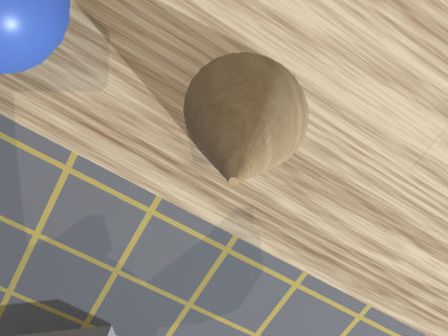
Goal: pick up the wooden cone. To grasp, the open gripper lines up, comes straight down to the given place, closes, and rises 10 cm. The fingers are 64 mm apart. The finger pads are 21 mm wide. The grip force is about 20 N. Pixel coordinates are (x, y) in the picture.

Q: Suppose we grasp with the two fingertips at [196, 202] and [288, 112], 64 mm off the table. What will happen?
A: It's held firmly, and lifts cleanly.
